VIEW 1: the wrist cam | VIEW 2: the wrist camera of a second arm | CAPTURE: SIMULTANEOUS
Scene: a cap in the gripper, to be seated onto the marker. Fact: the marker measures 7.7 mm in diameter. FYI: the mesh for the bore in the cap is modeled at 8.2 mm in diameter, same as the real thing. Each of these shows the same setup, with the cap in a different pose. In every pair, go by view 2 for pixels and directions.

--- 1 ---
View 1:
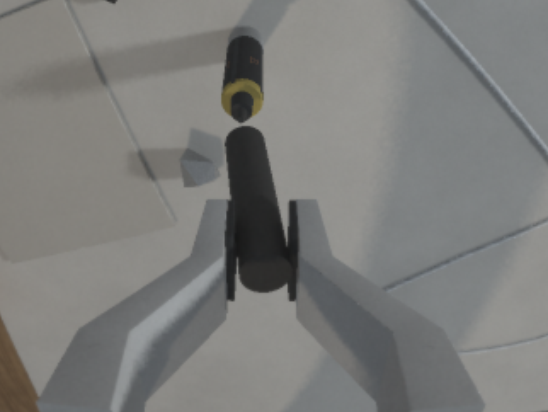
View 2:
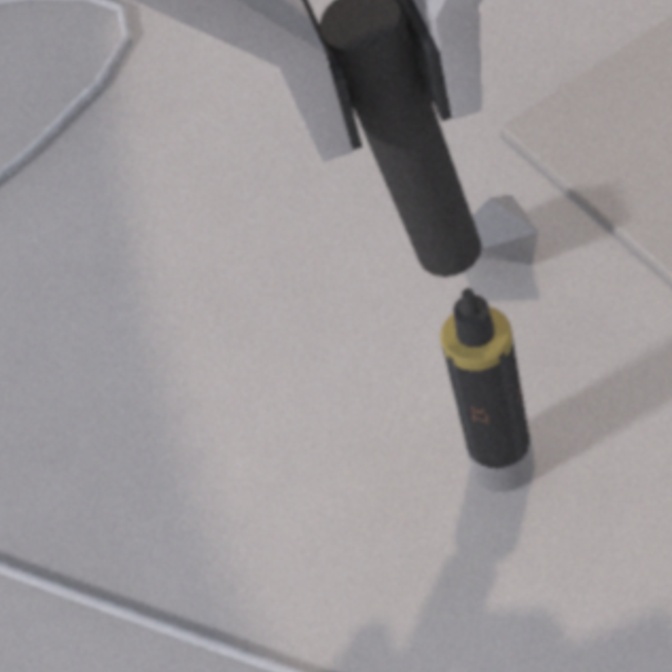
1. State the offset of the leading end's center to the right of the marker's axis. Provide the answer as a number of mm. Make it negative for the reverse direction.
-2
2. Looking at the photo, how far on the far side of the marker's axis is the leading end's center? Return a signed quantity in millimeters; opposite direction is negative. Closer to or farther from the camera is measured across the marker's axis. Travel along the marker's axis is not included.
1
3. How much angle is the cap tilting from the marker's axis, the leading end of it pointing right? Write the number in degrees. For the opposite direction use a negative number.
6
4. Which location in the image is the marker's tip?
(467, 292)
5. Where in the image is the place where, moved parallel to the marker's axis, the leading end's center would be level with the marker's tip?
(458, 291)
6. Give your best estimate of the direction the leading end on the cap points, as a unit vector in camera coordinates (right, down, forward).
[0.11, 0.43, 0.89]

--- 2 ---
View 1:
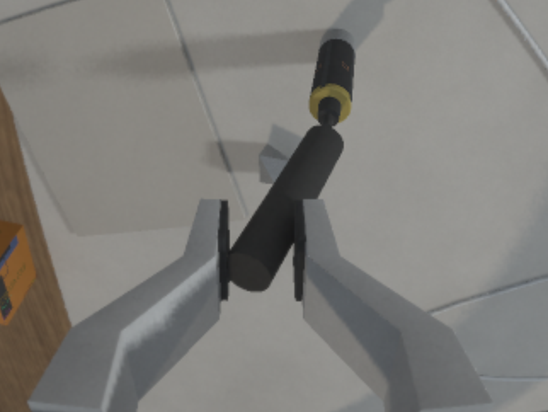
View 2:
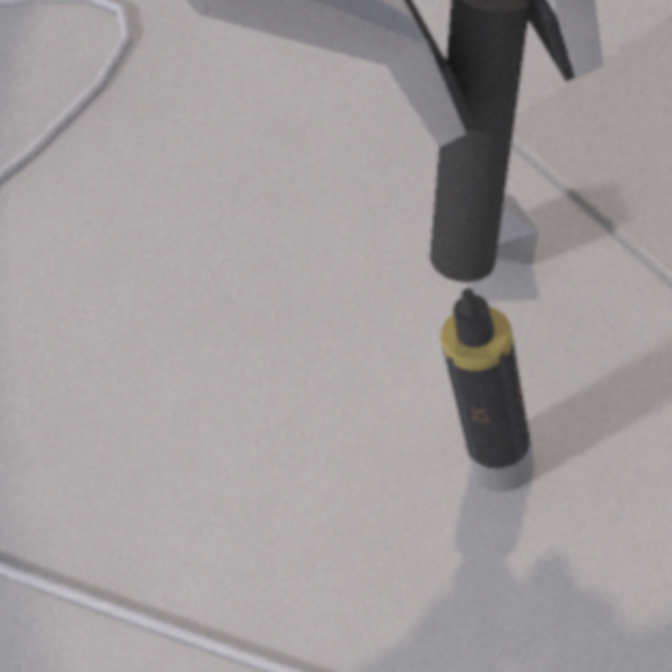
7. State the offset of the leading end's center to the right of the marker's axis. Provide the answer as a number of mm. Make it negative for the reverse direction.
0
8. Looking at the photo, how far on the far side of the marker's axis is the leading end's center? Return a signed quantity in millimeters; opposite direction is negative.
-2
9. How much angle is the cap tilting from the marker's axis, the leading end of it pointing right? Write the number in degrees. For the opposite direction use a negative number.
-13
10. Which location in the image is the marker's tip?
(467, 292)
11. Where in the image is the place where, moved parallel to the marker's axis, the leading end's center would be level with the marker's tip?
(470, 298)
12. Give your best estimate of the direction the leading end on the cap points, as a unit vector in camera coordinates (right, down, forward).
[-0.18, 0.58, 0.80]

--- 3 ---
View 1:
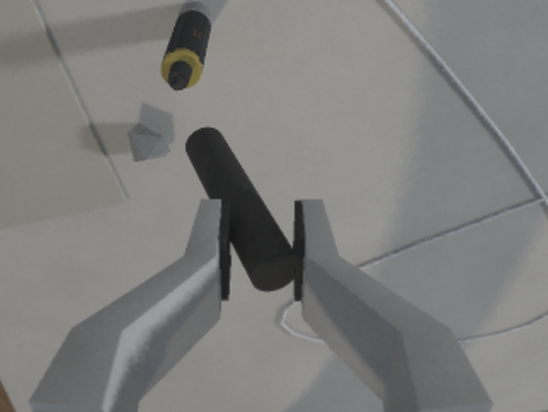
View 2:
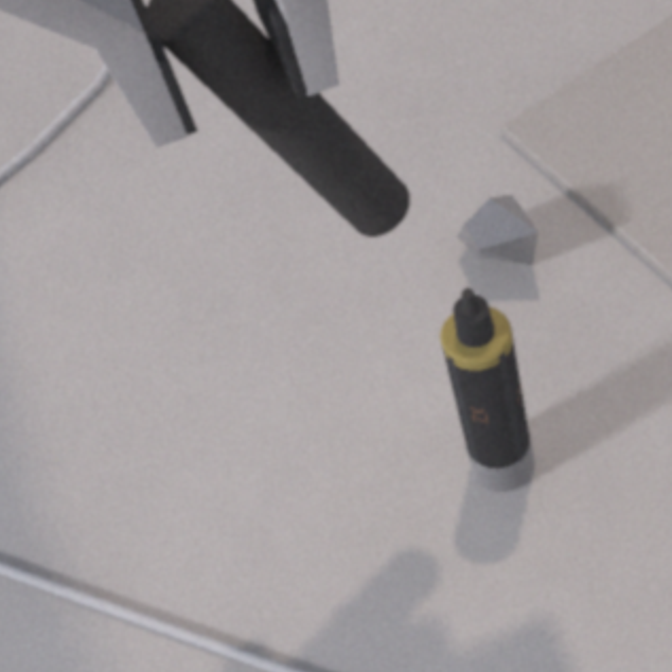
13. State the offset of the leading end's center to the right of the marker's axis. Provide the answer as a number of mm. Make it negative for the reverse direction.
-12
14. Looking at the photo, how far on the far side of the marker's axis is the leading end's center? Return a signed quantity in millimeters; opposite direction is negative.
6
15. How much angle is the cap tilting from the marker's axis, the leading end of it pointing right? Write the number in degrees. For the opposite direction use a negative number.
21
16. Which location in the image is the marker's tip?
(467, 292)
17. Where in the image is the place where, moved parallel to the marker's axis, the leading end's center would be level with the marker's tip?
(400, 279)
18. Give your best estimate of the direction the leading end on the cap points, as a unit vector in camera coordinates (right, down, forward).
[0.34, 0.33, 0.88]
